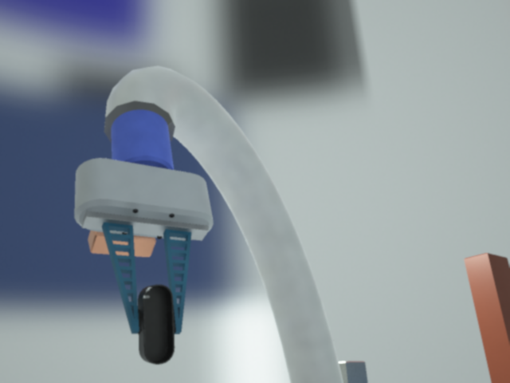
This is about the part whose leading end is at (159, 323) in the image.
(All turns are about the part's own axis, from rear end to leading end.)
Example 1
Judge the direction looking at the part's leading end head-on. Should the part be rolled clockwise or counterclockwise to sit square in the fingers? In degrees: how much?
5.9 degrees clockwise

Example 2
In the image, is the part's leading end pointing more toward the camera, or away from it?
Toward

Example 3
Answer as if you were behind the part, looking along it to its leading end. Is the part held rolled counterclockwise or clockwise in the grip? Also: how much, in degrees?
5.9 degrees clockwise

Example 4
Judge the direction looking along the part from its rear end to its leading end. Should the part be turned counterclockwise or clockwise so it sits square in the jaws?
Counterclockwise

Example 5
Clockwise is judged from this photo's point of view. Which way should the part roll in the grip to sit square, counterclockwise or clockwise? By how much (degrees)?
5.9 degrees clockwise
